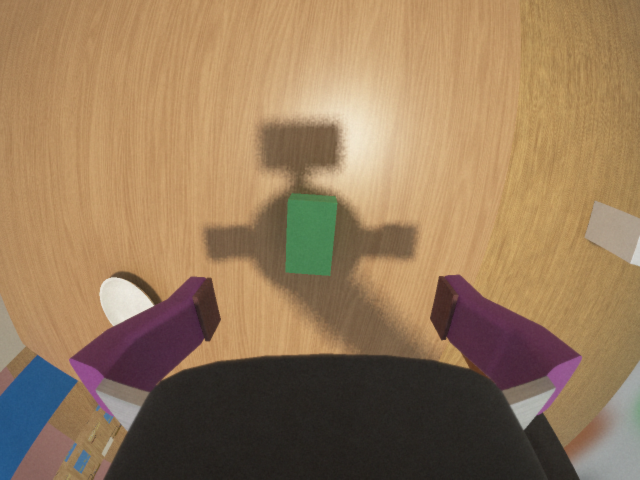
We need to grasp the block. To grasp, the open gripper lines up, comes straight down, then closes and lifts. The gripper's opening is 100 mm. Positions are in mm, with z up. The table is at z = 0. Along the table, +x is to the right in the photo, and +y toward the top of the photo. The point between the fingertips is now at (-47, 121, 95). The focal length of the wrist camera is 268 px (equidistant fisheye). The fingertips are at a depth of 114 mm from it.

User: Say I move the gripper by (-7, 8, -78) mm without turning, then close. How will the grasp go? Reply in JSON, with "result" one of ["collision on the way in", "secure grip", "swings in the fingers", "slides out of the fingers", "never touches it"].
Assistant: {"result": "secure grip"}

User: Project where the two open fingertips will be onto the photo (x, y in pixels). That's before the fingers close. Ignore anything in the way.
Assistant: (245, 229) and (386, 228)

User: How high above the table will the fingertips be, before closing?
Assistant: 17 mm

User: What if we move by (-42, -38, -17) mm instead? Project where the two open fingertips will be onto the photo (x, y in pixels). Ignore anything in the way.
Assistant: (177, 330) and (338, 339)

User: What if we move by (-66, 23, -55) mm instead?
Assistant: (155, 219) and (298, 215)
